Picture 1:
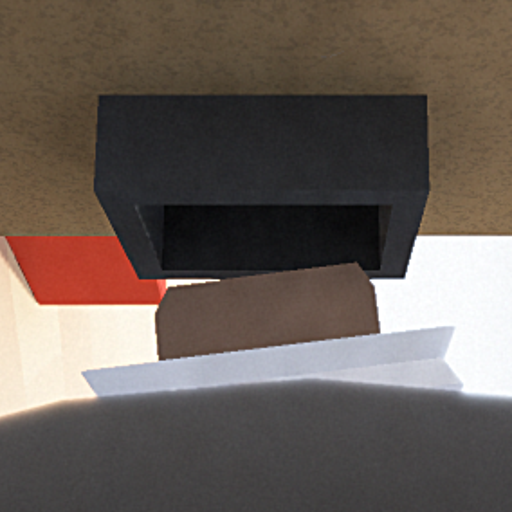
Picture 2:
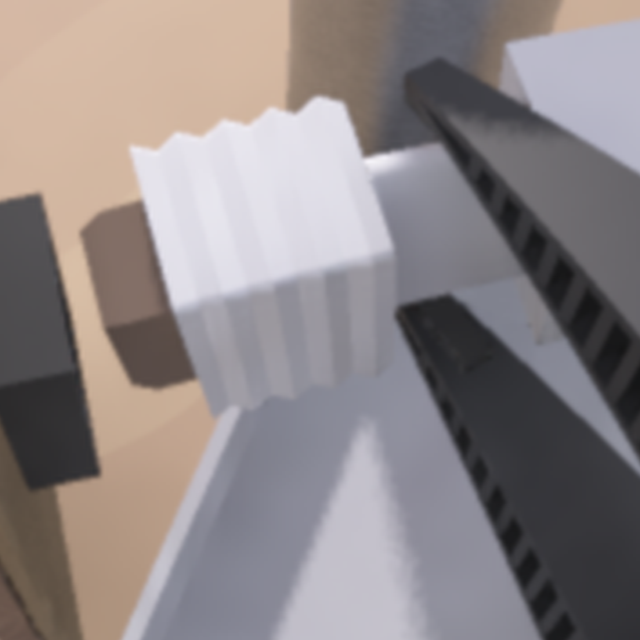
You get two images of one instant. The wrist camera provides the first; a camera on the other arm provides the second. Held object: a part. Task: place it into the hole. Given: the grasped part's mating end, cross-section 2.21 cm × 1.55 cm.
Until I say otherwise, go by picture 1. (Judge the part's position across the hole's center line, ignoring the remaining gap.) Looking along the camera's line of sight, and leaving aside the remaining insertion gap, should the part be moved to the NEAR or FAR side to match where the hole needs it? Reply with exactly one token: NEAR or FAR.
NEAR
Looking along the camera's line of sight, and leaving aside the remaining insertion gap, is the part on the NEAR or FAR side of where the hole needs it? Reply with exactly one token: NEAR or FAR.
FAR
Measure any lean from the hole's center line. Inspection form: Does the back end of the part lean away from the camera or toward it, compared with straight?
The back end leans 2° away from the camera.
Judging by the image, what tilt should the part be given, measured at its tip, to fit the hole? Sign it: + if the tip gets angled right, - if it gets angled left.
6°
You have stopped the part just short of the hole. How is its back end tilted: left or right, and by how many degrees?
Right, 6°
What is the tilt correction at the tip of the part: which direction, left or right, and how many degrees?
Right, 6°
